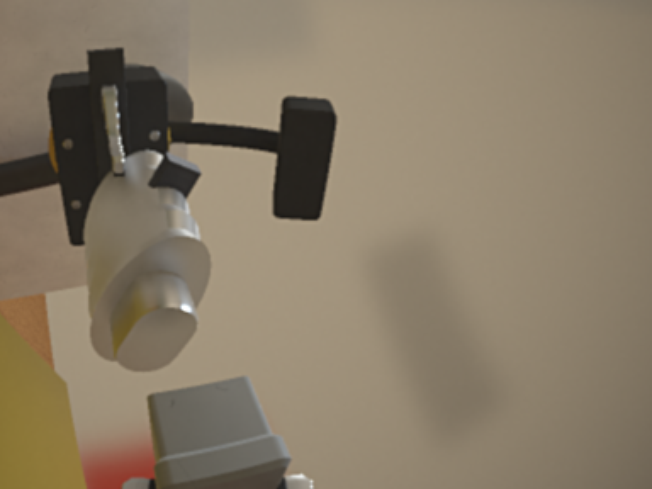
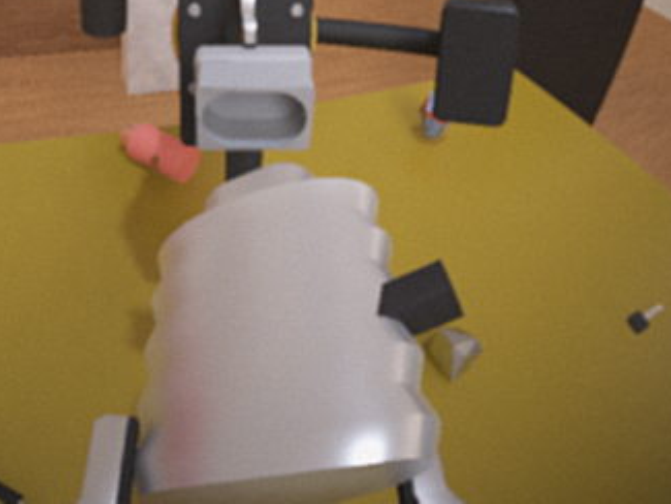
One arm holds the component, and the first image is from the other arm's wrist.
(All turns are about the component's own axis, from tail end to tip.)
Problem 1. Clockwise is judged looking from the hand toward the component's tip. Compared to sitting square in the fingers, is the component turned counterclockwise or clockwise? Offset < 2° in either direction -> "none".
counterclockwise
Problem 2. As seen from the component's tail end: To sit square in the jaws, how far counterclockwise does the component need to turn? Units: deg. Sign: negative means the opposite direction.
-30
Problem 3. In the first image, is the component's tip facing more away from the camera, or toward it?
toward
